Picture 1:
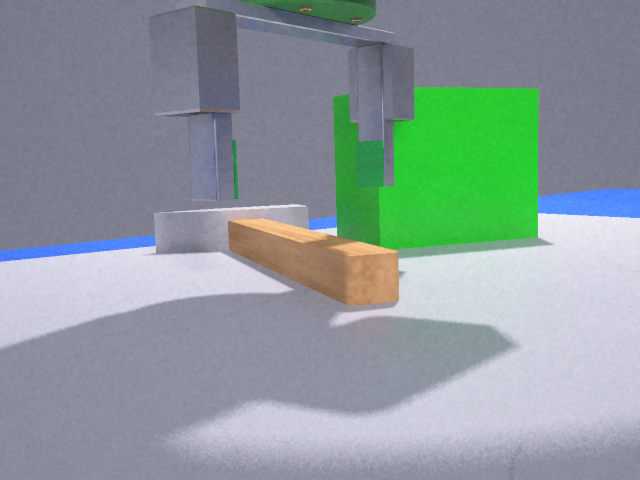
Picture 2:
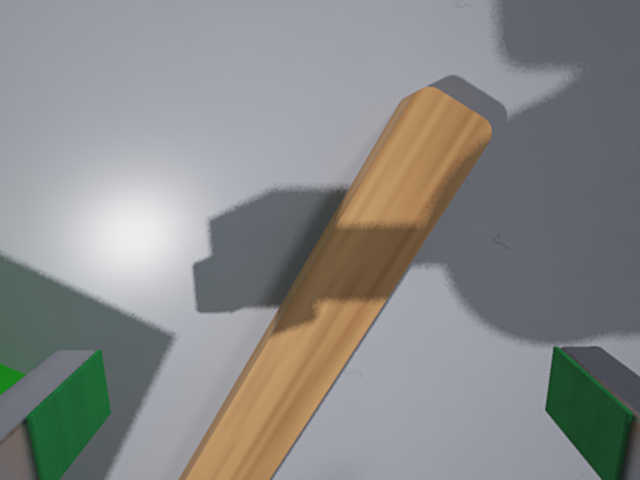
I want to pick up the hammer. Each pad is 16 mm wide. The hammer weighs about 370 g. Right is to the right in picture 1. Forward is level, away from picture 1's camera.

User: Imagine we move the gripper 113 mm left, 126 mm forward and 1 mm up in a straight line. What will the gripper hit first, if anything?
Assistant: Nothing
